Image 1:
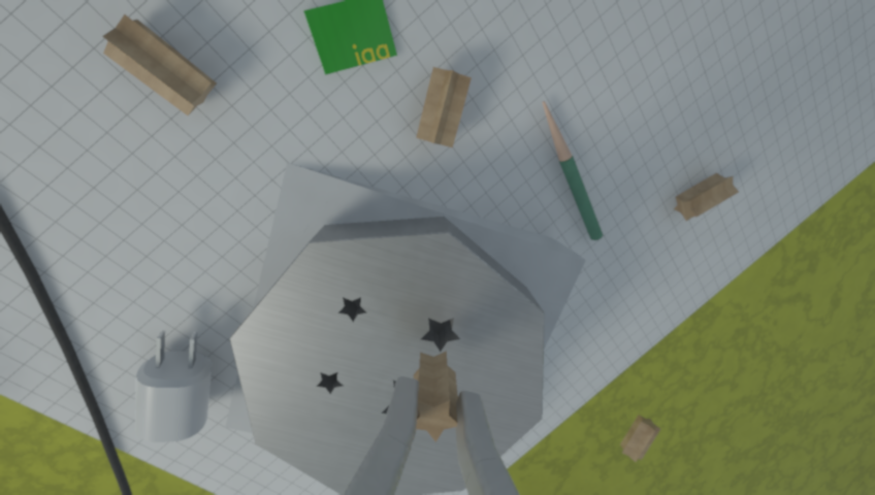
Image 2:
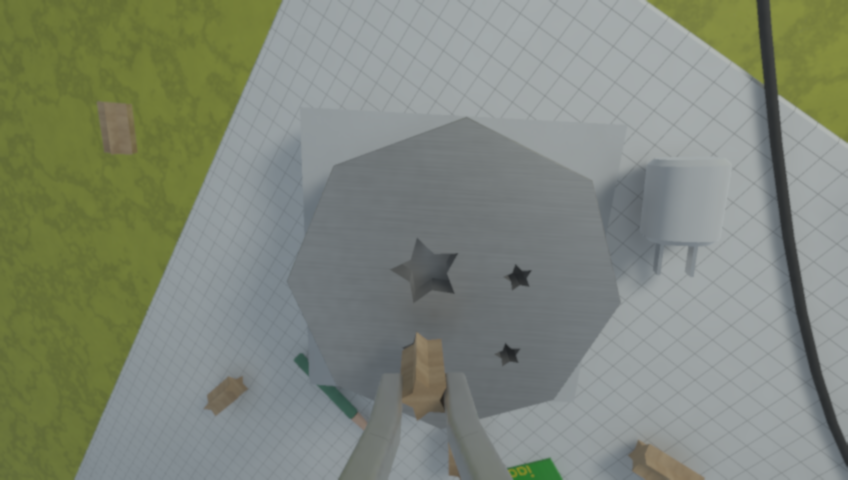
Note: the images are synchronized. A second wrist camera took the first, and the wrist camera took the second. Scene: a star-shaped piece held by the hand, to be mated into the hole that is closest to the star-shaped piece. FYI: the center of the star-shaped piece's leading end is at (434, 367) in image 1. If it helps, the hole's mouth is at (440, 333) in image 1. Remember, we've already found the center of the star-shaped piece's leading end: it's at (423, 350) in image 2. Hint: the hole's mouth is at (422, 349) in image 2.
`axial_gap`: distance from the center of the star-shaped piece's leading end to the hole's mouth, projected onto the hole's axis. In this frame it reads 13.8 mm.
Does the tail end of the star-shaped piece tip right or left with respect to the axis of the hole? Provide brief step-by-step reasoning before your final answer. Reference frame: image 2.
Tip at (423, 350)
30 mm back along its center line: (424, 399)
If it were straight, that would be at (420, 399)
The difference has a component of 3.9 px right
At about 2.93 px/mm, that's 3.9 / 2.93 = 1.3 mm
Its tail end leans asin(1.3 / 30) = 2° that way, so its tip points left
=> right
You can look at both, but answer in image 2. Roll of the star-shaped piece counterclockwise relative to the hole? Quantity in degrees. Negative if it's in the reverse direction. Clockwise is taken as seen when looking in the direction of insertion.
4
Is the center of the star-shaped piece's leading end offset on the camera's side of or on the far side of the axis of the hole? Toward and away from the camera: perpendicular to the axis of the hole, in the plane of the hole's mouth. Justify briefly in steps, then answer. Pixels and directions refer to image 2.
Image 2: tip at (423, 350), hole at (422, 349)
Image 1: tip at (434, 367), hole at (440, 333)
Let g be the gap along the axis, d the offset away from image 2's camera, and s the offset to the right in image 2
s ≈ 0.8 mm
In image 2 it looks 0.4 mm out along the axis: 0.53 g + 0.85 d = 0.4
In image 1 it looks 13.0 mm out along the axis: 0.49 g - 0.78 d - 0.38 s = 13.0
Solving: g = 14.0 mm, d = -8.3 mm
=> camera's side
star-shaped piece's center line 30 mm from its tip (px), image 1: (434, 418)
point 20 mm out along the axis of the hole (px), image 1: (443, 359)
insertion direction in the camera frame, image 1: [-0.05, -0.29, 0.96]
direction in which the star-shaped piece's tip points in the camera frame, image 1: [-0.01, -0.28, 0.96]
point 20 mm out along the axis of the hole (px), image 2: (420, 376)
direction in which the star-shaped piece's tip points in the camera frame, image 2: [-0.01, -0.28, 0.96]
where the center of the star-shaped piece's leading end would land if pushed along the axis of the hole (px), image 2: (424, 333)
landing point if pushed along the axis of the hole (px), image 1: (432, 348)
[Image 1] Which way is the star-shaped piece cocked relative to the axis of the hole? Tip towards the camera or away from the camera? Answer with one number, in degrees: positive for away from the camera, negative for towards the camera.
1
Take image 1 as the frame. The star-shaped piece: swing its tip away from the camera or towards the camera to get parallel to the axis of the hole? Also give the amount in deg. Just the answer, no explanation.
towards, 1 deg
